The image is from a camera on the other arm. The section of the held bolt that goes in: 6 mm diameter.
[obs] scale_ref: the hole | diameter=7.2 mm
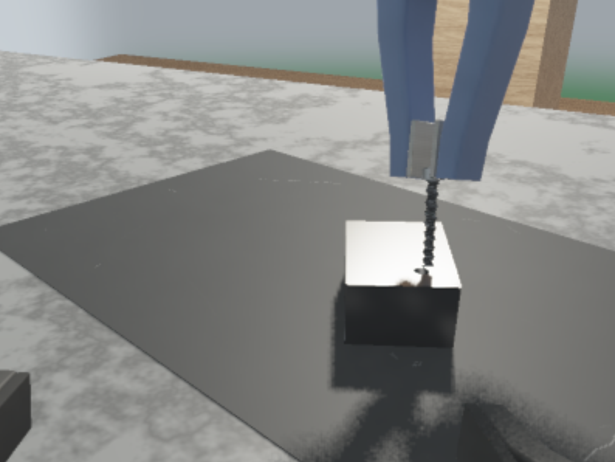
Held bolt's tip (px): (427, 266)
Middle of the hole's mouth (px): (421, 270)
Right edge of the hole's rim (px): (429, 271)
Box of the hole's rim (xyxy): [412, 267, 429, 274]
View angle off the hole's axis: 64°
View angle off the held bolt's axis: 86°
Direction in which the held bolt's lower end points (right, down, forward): [-0.03, 0.99, 0.13]
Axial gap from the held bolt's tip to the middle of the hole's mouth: 3.1 mm
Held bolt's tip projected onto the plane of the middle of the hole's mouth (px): (427, 273)
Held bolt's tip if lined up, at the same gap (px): (421, 264)
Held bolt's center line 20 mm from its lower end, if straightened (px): (432, 222)

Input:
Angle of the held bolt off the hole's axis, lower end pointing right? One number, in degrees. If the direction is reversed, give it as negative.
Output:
2

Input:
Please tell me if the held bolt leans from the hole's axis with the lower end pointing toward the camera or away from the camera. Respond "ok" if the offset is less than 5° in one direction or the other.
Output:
Toward

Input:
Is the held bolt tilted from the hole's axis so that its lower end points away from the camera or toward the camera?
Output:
Toward
